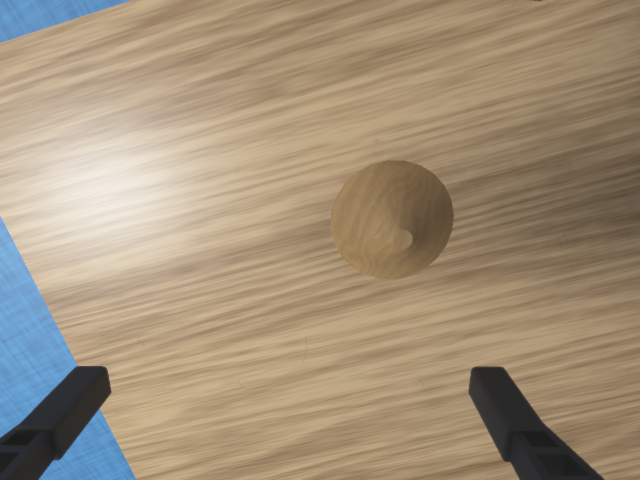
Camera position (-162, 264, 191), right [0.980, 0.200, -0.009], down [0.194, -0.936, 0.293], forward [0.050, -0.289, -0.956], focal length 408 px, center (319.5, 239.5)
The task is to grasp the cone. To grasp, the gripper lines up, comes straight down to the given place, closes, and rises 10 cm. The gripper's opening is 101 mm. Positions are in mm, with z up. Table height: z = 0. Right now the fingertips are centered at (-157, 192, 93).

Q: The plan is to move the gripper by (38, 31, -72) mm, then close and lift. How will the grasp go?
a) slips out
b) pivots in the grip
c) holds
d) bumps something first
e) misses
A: a
